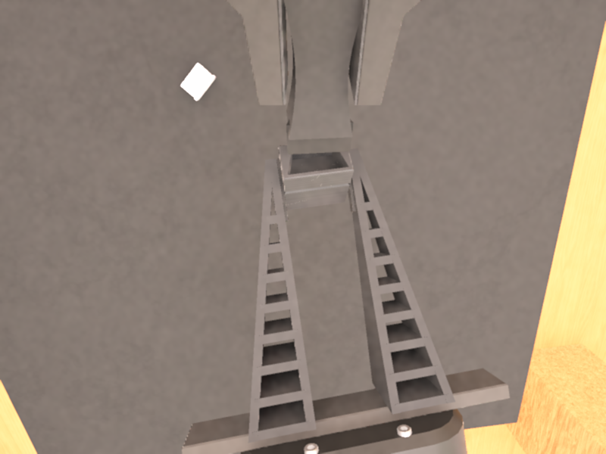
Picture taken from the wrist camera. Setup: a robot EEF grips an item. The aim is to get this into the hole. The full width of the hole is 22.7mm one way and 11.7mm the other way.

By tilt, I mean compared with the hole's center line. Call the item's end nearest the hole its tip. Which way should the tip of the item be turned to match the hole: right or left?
Left
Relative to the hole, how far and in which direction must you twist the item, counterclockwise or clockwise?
Twist it 5.1° counterclockwise.
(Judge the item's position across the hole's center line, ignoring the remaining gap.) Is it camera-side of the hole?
No.
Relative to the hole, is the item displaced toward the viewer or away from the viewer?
Away from the viewer
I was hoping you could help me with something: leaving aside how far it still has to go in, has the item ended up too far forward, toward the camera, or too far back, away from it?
back
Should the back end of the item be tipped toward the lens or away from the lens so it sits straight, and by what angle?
Toward the lens, 20.2°
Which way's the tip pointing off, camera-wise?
Toward the camera.
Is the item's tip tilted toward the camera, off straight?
Yes.
